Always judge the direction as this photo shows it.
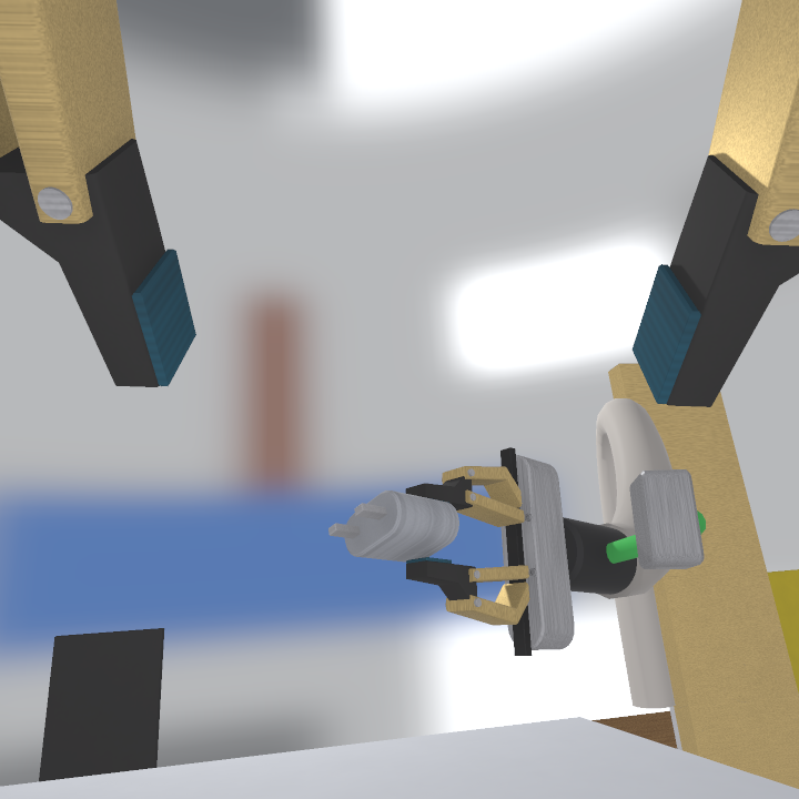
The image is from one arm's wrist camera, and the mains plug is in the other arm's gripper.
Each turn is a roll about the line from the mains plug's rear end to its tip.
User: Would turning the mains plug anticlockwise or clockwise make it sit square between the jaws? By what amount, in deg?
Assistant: 18° clockwise

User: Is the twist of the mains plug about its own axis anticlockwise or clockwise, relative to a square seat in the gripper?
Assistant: anticlockwise
